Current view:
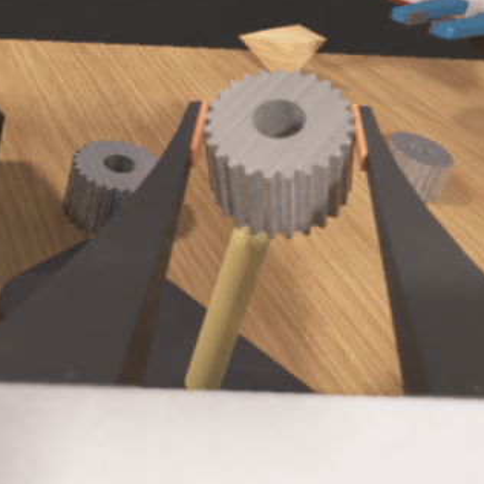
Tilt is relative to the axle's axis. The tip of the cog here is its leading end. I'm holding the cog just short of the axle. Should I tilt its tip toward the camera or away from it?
Toward the camera.

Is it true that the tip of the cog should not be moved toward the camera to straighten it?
No

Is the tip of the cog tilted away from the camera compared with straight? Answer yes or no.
yes

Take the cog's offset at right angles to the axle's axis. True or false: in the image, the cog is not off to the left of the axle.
True

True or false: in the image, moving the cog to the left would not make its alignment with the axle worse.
True

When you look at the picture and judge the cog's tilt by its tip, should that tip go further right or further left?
The tip should go further left.

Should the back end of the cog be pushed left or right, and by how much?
Right, 13°

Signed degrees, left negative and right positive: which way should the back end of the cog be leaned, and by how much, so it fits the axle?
+13°
